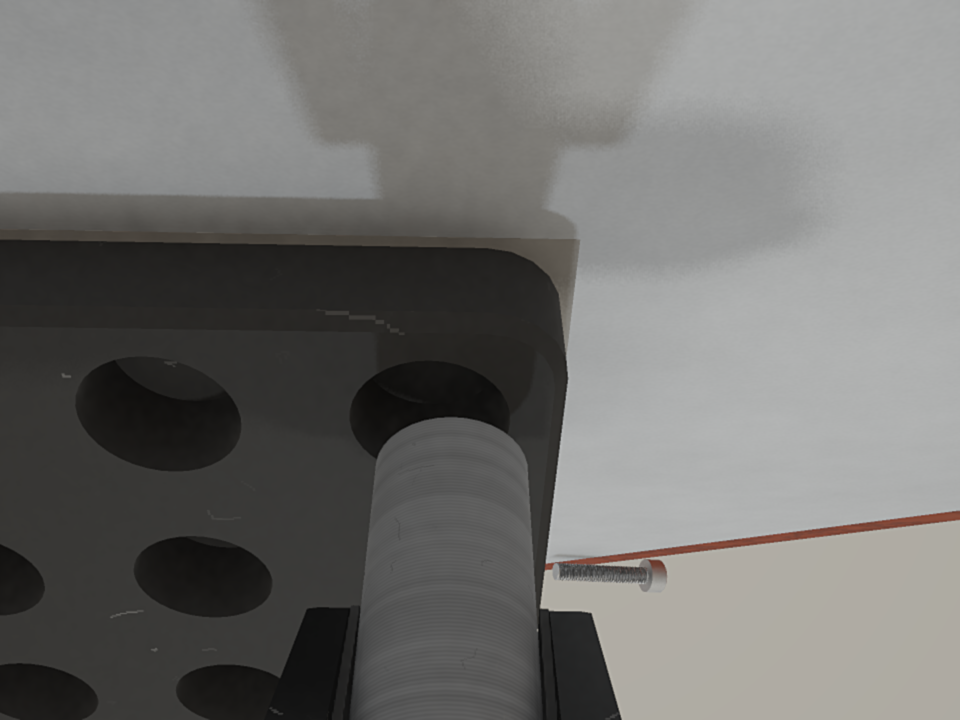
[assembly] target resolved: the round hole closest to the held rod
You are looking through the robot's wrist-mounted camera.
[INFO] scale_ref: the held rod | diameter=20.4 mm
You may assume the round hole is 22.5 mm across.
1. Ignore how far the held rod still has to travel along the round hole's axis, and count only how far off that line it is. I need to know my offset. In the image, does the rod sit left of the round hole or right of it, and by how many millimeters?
Right of it, 3 mm
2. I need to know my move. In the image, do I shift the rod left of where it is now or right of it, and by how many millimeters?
Left of it, 3 mm
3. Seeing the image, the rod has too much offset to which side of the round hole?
The right
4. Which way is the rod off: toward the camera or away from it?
Away from the camera, 1 mm.
